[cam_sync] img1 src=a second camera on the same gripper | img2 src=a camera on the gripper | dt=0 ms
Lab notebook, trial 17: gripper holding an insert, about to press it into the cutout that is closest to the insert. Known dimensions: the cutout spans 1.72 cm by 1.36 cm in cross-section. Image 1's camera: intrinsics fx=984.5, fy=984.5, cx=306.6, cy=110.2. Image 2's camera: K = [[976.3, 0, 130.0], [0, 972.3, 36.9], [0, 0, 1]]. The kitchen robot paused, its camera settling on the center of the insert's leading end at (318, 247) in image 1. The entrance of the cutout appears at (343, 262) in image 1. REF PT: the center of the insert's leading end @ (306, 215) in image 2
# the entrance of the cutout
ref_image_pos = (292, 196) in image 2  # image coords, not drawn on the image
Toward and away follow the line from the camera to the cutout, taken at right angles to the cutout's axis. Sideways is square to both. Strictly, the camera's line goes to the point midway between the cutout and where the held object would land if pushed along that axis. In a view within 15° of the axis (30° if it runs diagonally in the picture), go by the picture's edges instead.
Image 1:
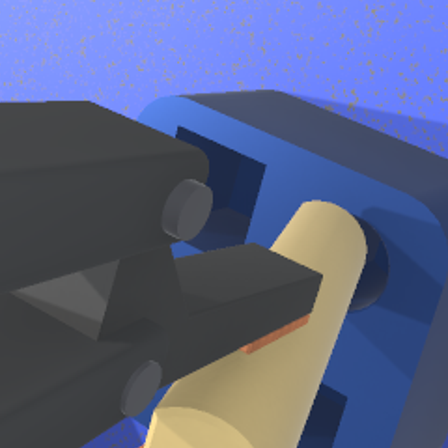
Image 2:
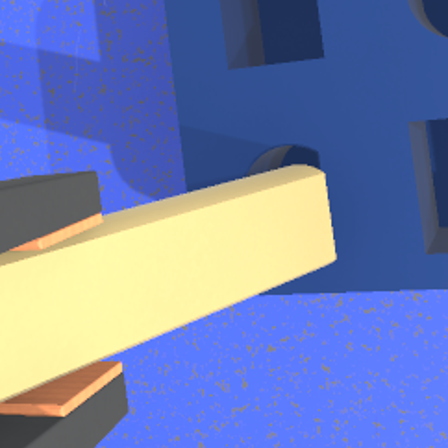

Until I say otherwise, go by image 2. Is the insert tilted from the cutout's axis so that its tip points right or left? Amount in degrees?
20 degrees right
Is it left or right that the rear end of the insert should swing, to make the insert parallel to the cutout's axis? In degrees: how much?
20 degrees right
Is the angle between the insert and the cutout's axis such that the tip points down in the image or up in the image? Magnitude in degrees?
4 degrees up
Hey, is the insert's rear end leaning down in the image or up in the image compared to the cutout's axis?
Down
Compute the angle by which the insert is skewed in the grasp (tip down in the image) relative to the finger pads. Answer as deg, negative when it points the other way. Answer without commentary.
+1
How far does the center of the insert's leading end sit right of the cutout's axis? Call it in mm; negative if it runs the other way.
+3.5
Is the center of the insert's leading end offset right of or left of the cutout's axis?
Right
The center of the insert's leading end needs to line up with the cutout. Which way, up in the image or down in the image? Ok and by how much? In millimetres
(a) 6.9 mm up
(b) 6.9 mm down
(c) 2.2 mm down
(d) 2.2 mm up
d
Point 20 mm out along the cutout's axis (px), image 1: (285, 285)
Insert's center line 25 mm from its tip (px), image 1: (292, 294)
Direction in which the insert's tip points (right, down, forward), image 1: [0.17, -0.15, 0.97]
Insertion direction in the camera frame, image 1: [0.50, -0.05, 0.87]
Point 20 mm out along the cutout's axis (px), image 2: (262, 214)
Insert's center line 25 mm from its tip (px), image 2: (212, 247)
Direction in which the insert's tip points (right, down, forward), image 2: [0.67, -0.05, 0.74]
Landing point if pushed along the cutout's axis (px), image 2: (313, 210)
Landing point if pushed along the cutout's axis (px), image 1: (332, 242)
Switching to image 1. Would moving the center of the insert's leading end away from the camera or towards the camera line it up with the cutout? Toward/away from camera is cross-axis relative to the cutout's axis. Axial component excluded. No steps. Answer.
Towards
